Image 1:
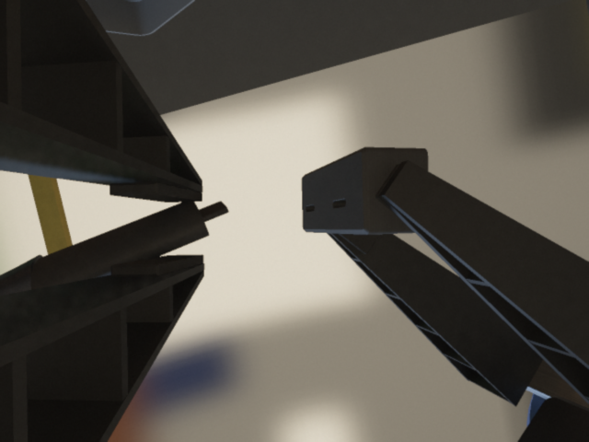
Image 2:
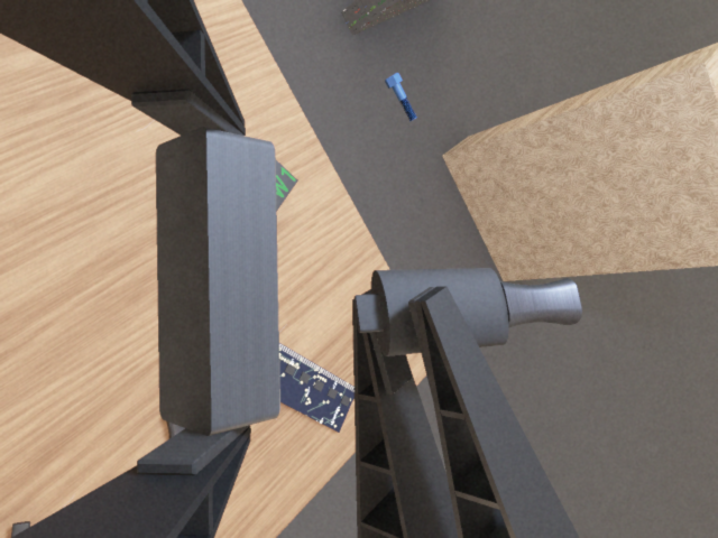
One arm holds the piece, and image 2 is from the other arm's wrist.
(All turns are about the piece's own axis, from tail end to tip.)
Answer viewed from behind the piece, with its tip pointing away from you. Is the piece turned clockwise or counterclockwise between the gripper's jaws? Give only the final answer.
clockwise
